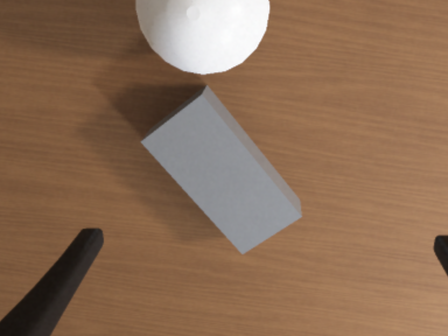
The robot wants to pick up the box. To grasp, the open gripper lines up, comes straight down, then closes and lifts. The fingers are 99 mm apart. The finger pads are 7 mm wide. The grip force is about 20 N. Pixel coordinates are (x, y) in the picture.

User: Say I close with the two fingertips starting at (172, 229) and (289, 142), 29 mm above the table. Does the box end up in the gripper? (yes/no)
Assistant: no
